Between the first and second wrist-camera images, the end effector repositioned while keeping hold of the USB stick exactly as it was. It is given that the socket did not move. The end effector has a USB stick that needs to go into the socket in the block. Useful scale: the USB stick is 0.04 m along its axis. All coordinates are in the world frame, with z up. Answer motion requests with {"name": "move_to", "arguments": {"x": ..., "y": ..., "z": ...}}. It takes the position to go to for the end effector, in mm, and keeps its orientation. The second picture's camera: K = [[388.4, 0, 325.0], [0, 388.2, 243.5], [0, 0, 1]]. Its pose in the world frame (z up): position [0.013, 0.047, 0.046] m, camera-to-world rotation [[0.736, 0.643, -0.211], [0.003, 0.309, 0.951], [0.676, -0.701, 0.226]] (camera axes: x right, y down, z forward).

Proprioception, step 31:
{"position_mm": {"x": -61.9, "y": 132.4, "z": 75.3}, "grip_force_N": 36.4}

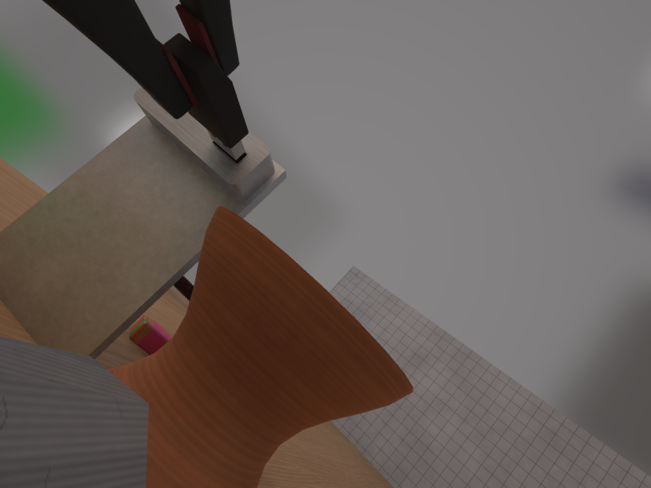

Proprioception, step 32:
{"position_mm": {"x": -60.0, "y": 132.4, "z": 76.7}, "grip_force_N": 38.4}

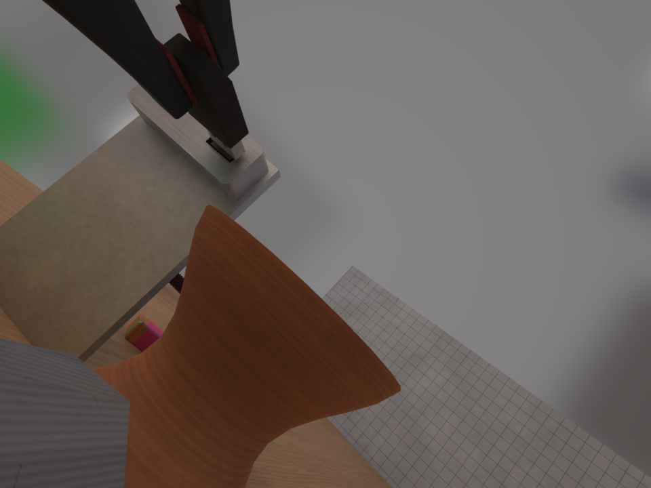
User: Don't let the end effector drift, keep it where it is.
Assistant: {"name": "move_to", "arguments": {"x": -60.0, "y": 132.4, "z": 76.7}}
